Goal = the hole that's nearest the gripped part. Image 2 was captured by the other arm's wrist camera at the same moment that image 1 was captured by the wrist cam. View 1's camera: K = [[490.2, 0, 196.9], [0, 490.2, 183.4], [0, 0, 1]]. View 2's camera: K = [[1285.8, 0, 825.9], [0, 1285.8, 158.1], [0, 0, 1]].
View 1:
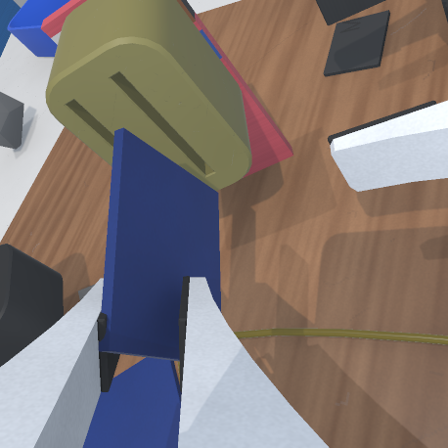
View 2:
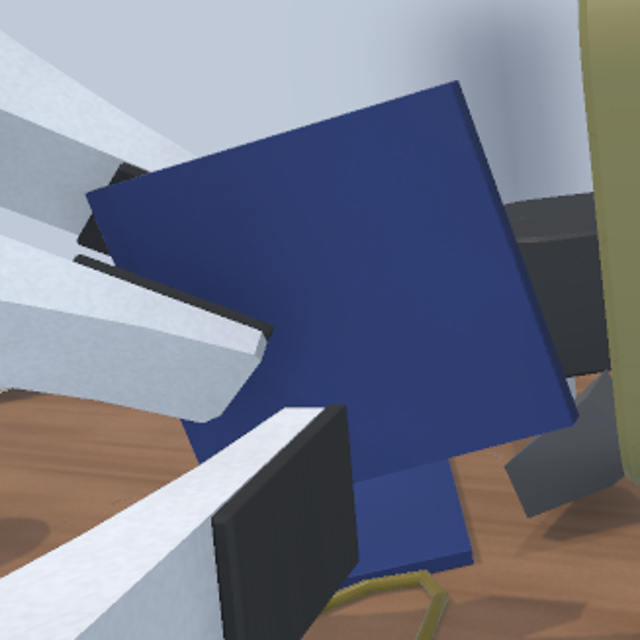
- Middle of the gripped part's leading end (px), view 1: (173, 165)
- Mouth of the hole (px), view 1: (167, 130)
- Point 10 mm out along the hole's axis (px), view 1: (167, 154)
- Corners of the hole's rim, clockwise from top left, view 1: (110, 78), (119, 72), (214, 172), (205, 176)
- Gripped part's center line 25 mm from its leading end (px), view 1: (171, 251)
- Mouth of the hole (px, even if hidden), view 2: (606, 225)
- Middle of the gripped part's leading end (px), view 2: (517, 255)
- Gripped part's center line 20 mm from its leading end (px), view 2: (375, 295)
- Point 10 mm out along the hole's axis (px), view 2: (527, 232)
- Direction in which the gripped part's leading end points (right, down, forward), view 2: [0.95, -0.27, -0.13]
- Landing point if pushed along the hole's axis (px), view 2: (608, 247)
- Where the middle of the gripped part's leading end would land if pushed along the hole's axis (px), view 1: (172, 136)
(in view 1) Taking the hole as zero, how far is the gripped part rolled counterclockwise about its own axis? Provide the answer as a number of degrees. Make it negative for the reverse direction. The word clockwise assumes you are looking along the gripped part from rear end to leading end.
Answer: -1.1
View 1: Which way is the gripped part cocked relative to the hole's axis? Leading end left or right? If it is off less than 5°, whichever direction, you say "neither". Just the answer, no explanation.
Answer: neither
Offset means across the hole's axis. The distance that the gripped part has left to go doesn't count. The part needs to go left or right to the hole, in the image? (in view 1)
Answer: Left
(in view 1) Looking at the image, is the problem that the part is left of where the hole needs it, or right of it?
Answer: It's right of it.
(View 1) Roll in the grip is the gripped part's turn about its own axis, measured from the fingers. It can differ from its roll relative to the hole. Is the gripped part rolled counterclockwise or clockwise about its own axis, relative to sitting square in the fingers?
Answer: Counterclockwise
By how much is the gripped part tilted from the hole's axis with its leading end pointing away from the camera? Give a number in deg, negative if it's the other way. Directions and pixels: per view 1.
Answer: -16.8
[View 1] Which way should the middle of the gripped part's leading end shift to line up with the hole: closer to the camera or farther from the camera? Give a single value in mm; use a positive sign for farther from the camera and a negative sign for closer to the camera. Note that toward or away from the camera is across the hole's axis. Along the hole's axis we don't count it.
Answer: -2.5
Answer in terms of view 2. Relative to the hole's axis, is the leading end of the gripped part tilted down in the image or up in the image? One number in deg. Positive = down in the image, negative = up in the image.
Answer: -10.3
